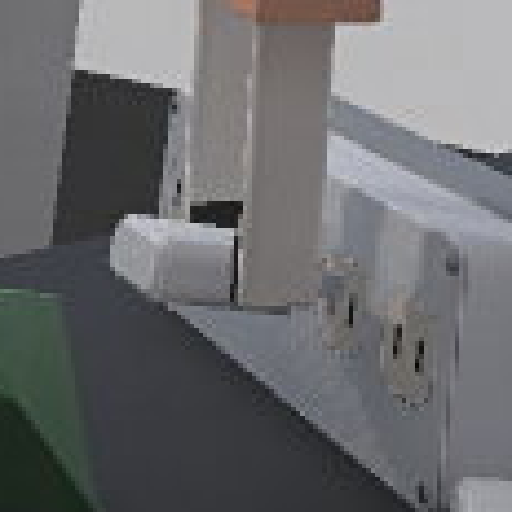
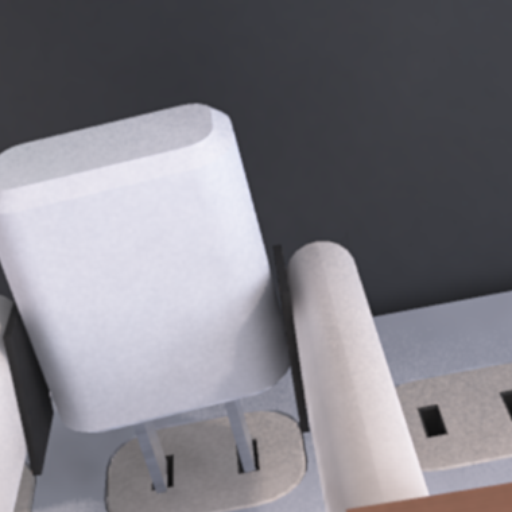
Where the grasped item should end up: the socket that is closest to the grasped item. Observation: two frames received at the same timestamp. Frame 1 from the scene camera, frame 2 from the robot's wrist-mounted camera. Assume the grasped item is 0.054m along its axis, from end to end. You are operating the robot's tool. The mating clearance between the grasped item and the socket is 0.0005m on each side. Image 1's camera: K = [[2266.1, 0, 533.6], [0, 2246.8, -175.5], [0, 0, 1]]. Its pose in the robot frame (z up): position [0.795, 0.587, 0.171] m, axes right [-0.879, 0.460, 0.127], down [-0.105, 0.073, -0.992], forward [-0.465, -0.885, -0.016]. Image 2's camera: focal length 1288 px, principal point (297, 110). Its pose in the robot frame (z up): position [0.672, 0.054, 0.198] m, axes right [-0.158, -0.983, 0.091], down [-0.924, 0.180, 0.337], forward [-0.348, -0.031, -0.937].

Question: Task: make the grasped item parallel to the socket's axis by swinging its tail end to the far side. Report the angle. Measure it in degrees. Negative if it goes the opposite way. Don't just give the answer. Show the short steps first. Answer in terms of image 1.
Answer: If it were straight, the grasped item would be seen about 67° from end-on
It's seen about 62° from end-on
Its tail end leans 67 - 62 = 5° to the near side, so its leading end points to the far side
=> 5
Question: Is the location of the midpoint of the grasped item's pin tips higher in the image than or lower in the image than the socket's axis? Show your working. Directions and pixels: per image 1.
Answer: Leading end at (331, 280), socket at (341, 304)
Gap along the axis ≈ 3.3 mm
Pushed straight in, it lands at (343, 281)
Its miss has a component of 23.2 px toward the top of the picture
Scale that way ≈ 4.04 px/mm
Offset = 23.2 / 4.04 = 5.7 mm
=> Higher
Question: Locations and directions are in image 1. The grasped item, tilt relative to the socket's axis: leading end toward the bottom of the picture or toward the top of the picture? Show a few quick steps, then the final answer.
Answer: Leading end at (331, 280)
50 mm back along its center line: (148, 257)
If it were straight, that would be at (139, 278)
The difference has a component of 21.0 px toward the top of the picture
At about 4.23 px/mm, that's 21.0 / 4.23 = 5.0 mm
Its tail end leans asin(5.0 / 50) = 6° that way, so its leading end points toward the bottom of the picture
=> Down
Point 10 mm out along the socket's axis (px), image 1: (304, 304)
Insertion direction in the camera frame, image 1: [0.88, 0.10, 0.47]
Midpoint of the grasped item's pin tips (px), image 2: (205, 468)
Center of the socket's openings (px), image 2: (205, 464)
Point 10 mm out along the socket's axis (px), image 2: (192, 406)
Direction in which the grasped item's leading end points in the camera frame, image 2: [0.21, 0.87, 0.46]
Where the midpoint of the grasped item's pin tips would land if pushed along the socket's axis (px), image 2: (209, 487)
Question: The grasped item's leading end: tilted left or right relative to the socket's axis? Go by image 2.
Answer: Right
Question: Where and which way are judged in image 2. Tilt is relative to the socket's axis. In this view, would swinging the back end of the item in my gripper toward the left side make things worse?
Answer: Yes
